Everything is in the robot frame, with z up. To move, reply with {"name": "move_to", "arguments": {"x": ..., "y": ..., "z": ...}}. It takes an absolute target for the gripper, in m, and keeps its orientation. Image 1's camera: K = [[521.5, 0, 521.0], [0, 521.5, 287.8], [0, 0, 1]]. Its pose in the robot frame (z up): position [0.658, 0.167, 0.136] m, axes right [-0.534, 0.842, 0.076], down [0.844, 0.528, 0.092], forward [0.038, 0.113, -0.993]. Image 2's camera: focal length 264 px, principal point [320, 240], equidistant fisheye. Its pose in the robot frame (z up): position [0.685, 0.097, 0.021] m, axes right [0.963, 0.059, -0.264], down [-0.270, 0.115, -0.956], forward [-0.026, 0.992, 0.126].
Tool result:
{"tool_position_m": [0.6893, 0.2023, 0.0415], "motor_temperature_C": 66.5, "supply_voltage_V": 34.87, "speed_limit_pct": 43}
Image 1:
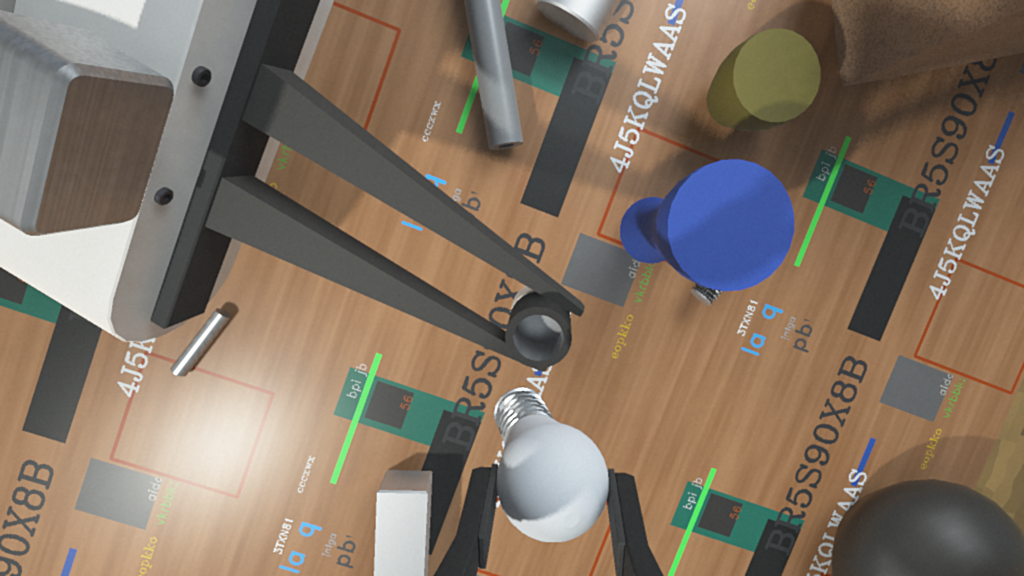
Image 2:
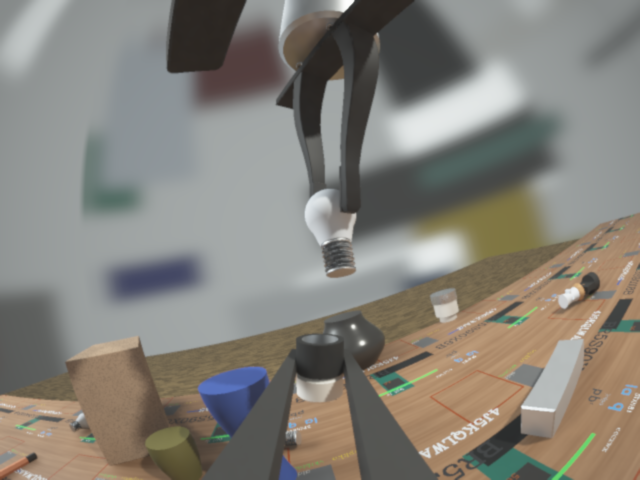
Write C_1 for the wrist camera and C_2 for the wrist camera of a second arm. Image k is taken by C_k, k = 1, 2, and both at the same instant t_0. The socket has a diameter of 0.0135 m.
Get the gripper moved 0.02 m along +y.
{"name": "move_to", "arguments": {"x": 0.6893, "y": 0.2223, "z": 0.0415}}
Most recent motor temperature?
66.5 C
